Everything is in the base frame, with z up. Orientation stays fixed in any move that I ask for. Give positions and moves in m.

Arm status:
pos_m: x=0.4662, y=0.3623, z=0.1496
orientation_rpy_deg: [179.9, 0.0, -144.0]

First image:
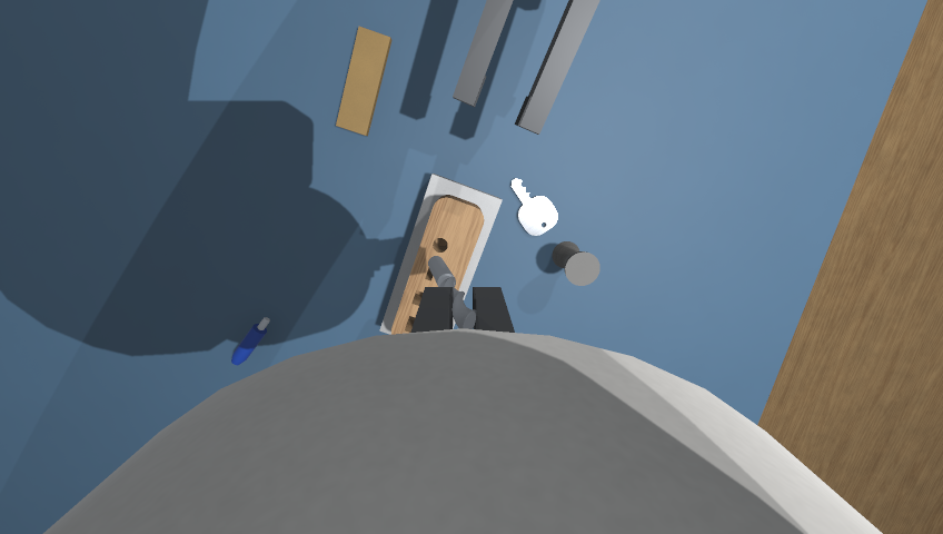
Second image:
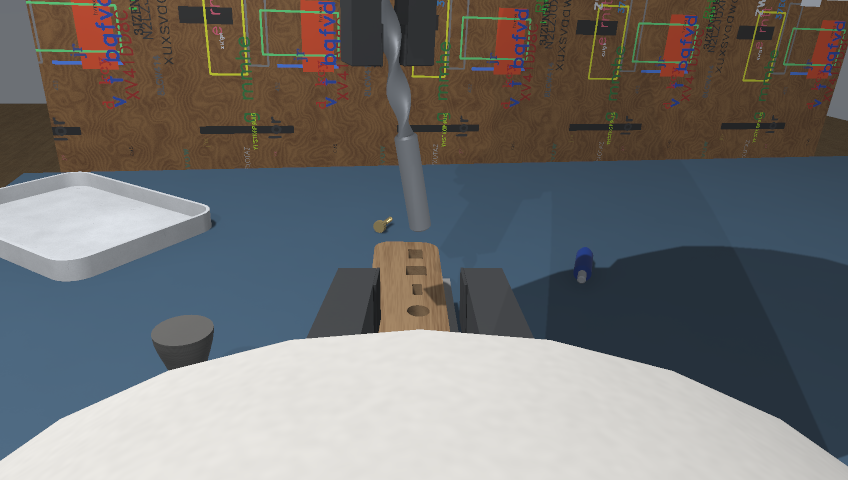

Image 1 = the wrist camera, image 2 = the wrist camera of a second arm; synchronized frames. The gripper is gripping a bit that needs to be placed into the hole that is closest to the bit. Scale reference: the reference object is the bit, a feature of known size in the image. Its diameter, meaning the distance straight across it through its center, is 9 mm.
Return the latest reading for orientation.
[179.9, 0.0, -144.0]
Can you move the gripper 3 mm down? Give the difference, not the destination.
x=0.0000, y=0.0000, z=-0.0030
